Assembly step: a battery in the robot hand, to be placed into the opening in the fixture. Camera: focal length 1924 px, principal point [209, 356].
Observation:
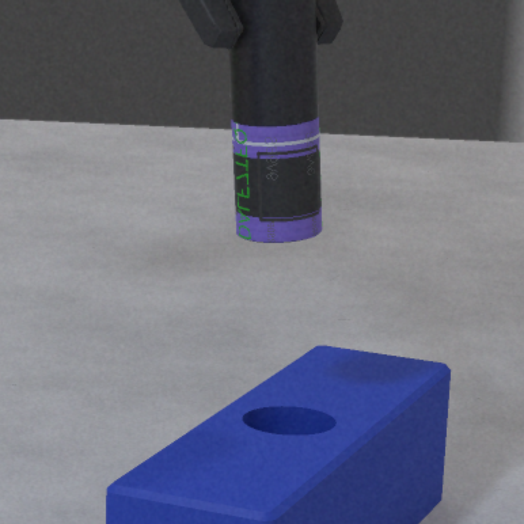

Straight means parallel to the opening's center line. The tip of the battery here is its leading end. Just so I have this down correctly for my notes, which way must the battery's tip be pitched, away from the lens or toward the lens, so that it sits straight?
Toward

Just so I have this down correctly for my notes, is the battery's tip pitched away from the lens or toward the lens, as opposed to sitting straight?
Away

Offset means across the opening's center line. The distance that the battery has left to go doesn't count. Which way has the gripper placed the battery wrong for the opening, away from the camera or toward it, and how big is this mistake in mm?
Away from the camera, 6 mm.

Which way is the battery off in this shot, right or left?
It's off to the left.

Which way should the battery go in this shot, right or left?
It should go right.

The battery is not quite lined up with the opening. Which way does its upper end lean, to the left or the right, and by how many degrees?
To the left, 5°

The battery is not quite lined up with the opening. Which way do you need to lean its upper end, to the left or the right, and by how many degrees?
To the right, 5°

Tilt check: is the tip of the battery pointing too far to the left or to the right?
right
